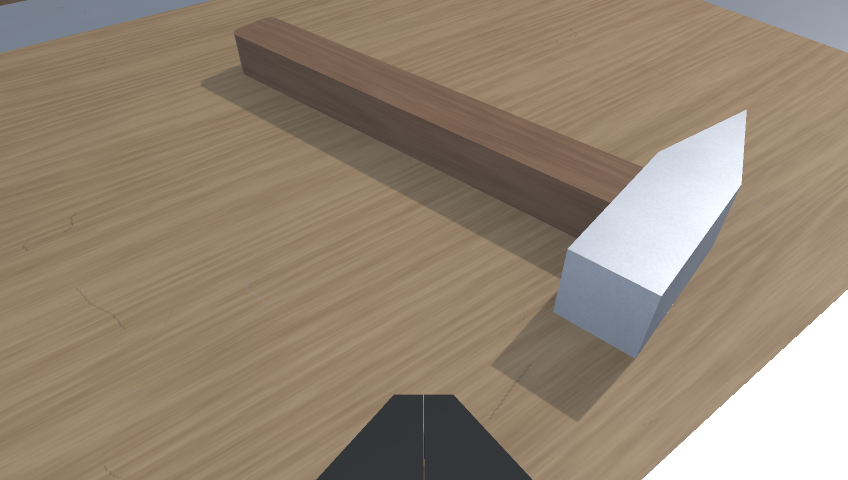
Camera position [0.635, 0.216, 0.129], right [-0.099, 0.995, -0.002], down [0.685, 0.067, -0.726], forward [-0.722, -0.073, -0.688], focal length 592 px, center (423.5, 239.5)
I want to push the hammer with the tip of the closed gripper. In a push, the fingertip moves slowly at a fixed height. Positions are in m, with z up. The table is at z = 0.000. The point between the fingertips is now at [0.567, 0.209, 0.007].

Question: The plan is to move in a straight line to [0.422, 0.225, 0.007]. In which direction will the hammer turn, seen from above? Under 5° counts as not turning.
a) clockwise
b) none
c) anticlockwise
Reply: a

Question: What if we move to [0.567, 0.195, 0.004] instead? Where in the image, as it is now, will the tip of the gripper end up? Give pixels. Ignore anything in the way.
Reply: [360, 428]

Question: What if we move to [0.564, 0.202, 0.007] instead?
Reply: [391, 409]
